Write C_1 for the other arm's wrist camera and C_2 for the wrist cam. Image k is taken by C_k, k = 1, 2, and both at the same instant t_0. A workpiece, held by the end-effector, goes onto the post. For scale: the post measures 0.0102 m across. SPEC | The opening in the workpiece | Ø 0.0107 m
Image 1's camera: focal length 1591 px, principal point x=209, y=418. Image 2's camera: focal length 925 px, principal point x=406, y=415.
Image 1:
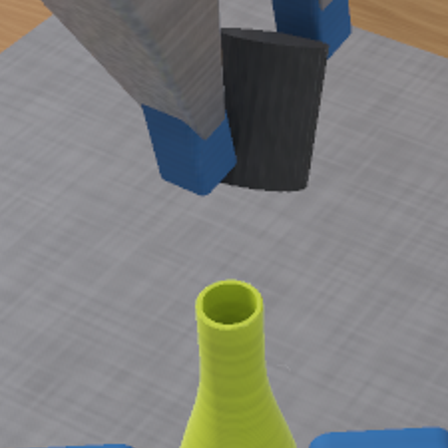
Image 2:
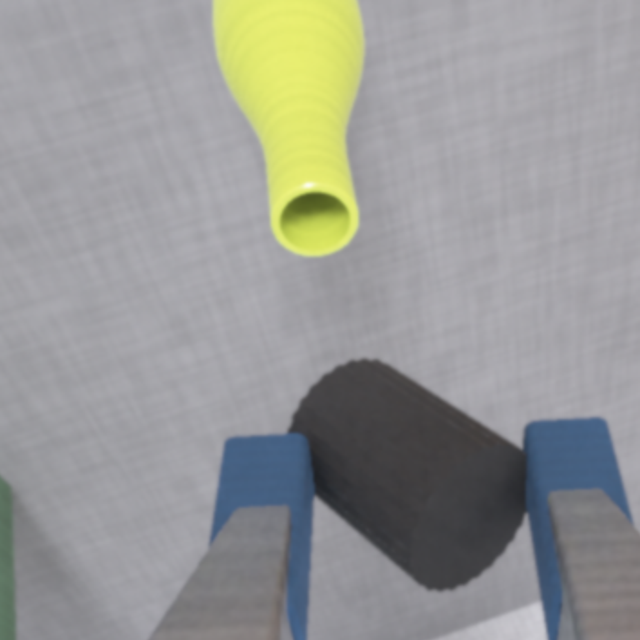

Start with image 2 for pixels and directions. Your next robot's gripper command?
Swing the workpiece's back end 32° left and 11° away from the camera, pivoting on its leading end. Shift the workpiece 5 mm towards the camera. Then slide it straight on.
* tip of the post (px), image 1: x=229, y=303
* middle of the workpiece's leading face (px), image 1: x=253, y=178
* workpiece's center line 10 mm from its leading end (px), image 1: x=263, y=104
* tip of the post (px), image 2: x=315, y=221
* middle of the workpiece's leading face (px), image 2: x=347, y=426
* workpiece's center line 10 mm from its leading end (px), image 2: x=410, y=472
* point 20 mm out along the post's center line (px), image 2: x=331, y=338
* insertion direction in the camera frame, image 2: [-0.15, -0.73, 0.66]
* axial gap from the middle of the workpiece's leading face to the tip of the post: 28 mm
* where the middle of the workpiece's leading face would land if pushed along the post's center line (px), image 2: x=323, y=255
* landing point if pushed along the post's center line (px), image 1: x=258, y=315

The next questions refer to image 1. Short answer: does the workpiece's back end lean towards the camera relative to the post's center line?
no
